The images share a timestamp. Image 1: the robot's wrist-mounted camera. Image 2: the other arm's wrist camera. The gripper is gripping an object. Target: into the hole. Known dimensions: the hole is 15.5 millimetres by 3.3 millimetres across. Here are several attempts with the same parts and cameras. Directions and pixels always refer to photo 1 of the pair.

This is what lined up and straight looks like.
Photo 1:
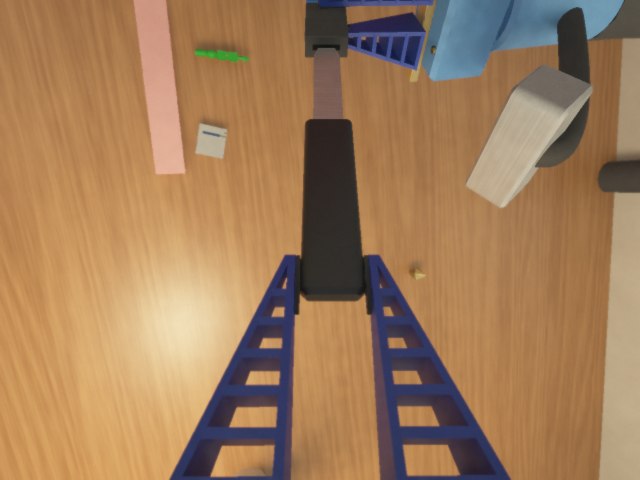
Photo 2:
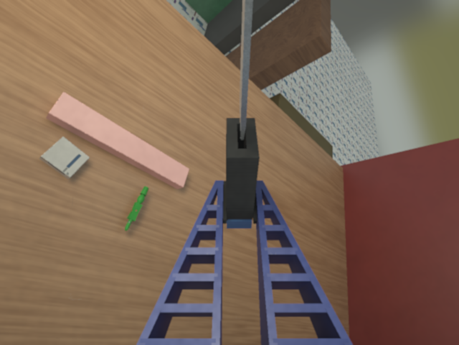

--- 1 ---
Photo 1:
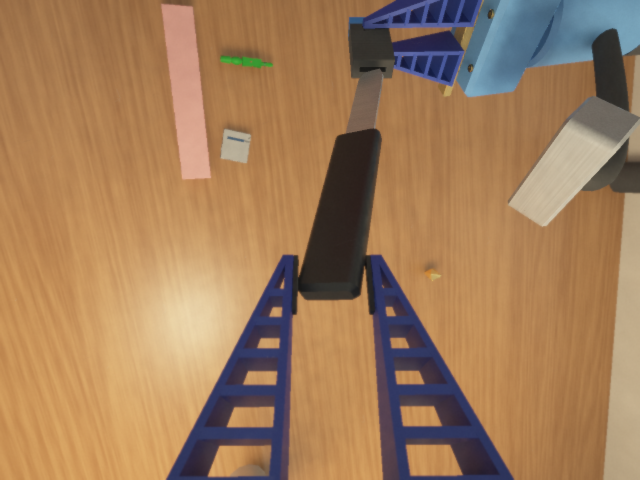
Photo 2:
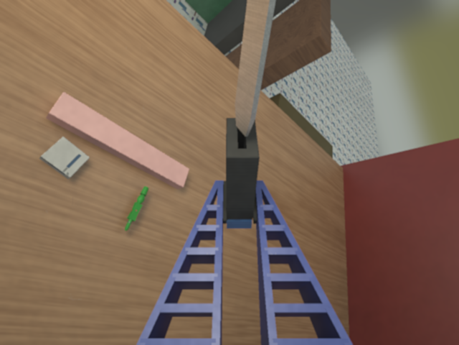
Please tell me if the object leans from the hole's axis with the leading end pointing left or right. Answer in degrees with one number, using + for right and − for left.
9

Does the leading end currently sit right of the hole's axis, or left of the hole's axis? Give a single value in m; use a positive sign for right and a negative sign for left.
-0.0005

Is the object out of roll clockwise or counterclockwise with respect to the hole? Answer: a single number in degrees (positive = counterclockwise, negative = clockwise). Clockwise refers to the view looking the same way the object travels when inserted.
21
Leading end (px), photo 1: (372,71)
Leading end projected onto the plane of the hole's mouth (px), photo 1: (372,69)
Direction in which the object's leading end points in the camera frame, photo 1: [0.19, -0.77, 0.61]
